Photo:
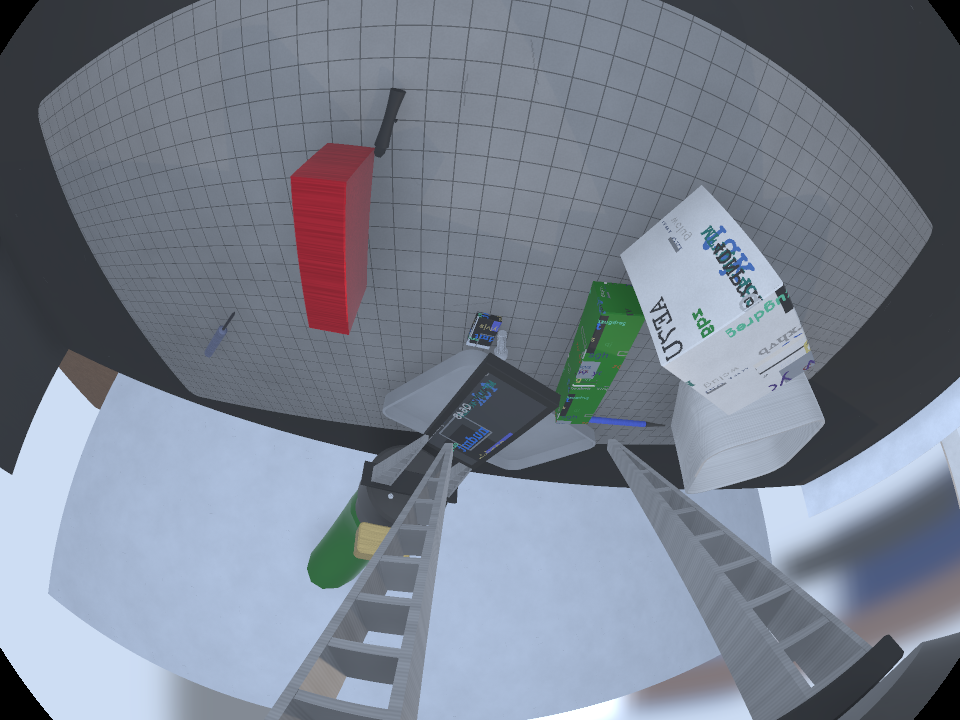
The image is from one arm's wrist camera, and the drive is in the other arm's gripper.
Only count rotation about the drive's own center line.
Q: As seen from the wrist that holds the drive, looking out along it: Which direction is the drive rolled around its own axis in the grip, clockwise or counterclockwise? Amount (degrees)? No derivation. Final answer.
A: 17.1° counterclockwise
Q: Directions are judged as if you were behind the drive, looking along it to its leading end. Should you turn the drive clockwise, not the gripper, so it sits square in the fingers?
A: yes
